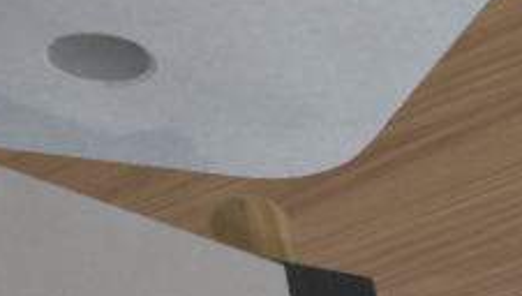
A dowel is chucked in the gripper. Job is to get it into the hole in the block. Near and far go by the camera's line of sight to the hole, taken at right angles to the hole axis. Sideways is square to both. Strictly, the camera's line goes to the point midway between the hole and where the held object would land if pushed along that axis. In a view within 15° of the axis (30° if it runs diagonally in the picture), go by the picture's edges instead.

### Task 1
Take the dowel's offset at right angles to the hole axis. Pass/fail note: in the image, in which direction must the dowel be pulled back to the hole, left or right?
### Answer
Left

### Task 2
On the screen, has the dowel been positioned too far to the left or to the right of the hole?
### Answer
It has been positioned too far to the right.

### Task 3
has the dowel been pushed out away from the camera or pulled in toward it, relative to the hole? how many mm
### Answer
pushed out away from the camera, 4.3 mm

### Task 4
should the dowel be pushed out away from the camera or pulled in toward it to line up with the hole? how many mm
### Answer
pulled in toward the camera, 4.3 mm
